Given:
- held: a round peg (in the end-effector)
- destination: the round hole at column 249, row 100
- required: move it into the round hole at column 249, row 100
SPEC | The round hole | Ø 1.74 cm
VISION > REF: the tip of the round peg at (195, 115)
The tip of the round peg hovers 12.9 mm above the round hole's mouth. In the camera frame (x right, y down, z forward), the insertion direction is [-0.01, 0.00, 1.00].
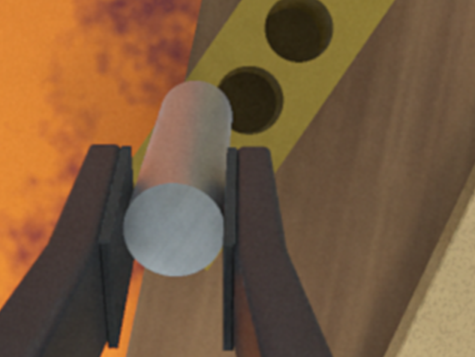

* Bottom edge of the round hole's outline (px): (249, 134)
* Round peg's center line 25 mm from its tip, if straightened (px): (192, 114)
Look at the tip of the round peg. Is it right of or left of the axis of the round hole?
Left
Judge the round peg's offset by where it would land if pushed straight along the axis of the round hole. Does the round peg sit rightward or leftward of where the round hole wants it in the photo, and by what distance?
Leftward, 13.0 mm
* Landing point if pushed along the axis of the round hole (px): (197, 115)
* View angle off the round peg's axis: 17.5°
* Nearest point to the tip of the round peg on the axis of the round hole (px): (251, 98)
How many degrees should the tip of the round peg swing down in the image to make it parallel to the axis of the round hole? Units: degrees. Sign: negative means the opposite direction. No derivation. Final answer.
+17.5
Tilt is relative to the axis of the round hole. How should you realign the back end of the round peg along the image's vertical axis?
Tilt it up
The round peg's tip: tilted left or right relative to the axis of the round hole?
Right
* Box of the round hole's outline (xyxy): [214, 65, 283, 134]
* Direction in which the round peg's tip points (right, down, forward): [0.02, -0.30, 0.95]
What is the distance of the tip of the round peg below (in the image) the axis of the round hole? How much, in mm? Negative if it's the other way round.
+3.8
